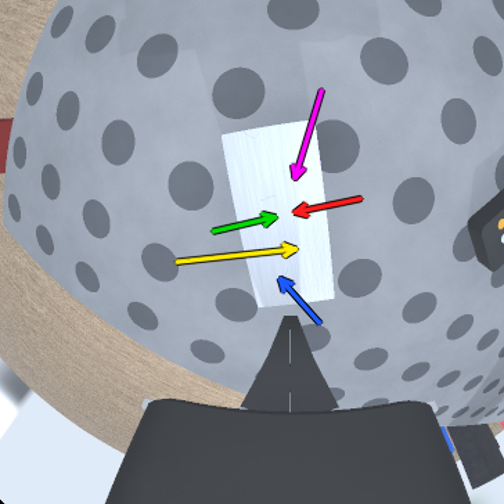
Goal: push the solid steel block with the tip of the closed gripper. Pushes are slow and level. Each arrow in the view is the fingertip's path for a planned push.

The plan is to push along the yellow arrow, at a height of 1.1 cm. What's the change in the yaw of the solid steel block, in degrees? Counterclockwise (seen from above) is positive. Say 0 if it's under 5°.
29
